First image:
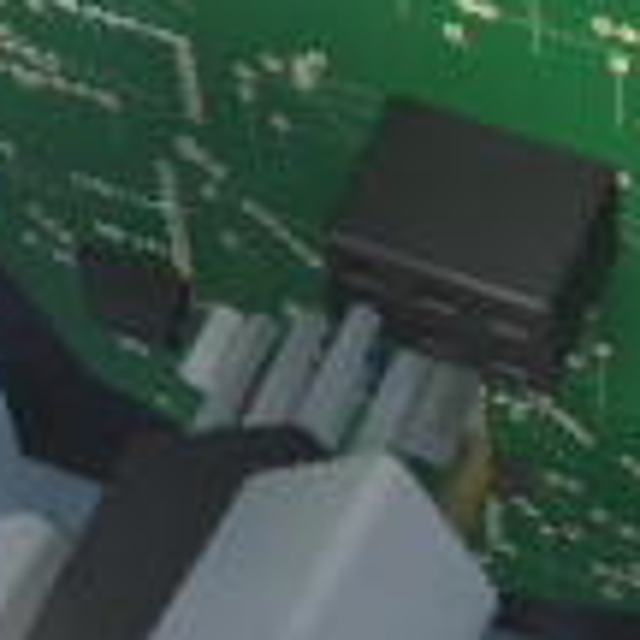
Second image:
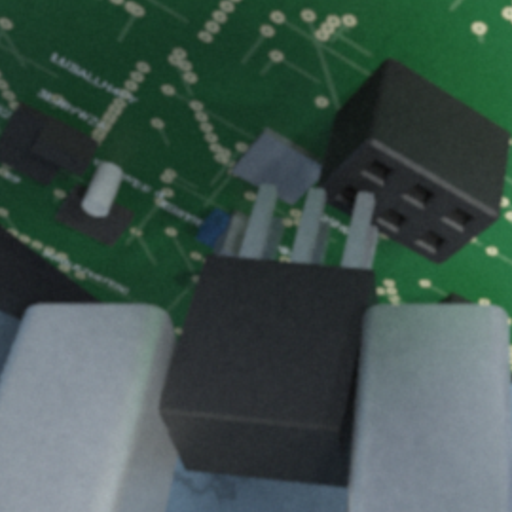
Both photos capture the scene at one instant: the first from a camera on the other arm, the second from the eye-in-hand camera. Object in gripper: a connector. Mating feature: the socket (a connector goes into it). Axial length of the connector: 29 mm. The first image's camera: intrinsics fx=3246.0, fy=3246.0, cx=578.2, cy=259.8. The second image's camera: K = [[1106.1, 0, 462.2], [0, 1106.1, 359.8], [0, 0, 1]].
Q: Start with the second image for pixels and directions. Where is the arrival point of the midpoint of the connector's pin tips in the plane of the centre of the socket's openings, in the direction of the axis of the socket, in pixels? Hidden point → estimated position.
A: (322, 202)
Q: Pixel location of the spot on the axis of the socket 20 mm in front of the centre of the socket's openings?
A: (374, 366)
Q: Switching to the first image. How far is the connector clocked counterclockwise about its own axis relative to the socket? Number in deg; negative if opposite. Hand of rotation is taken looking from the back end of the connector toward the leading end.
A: +37
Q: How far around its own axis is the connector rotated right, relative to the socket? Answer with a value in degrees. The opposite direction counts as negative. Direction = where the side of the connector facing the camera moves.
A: -37
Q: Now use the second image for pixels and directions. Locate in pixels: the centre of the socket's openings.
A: (406, 208)
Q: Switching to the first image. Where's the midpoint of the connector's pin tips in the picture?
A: (338, 340)
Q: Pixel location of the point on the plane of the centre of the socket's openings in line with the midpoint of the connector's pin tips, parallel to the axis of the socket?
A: (344, 327)
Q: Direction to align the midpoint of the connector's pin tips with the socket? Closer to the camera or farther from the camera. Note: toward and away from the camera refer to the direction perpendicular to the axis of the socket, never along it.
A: closer
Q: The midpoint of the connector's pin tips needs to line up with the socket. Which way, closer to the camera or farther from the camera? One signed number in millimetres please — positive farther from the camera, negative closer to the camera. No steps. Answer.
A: -7.3
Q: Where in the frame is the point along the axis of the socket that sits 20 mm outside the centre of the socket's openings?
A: (311, 566)
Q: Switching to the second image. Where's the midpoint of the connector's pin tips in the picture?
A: (320, 210)
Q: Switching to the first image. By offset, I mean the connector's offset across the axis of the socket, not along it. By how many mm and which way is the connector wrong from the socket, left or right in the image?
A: 5.2 mm left
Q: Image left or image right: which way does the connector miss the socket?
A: Image left
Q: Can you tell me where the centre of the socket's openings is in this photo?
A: (435, 317)
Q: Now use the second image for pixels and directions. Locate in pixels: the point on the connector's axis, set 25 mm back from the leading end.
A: (267, 413)
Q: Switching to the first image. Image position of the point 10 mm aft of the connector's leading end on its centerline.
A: (276, 459)
